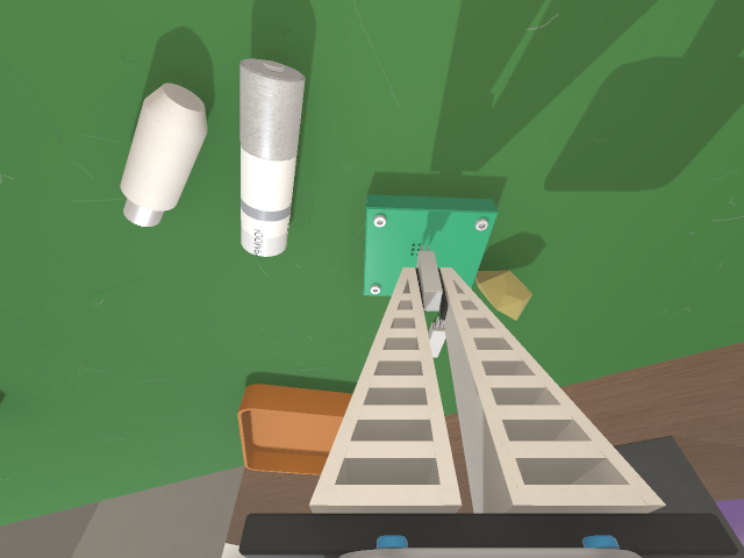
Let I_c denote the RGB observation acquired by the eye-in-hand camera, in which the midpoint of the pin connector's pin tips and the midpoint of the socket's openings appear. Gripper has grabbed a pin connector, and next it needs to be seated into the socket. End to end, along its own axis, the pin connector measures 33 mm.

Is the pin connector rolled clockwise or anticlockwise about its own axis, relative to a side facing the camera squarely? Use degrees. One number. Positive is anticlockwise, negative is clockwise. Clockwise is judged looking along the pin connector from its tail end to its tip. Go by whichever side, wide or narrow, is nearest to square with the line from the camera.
-13
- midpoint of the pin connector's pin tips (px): (423, 251)
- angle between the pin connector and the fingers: 8 deg
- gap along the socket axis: 3 mm

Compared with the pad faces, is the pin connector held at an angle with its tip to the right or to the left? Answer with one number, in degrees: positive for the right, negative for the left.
2
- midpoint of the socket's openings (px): (415, 249)

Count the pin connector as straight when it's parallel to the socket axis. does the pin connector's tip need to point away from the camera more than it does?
no
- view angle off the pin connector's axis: 31 deg
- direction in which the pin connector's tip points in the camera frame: [0.04, -0.58, 0.82]
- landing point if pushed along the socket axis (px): (422, 246)
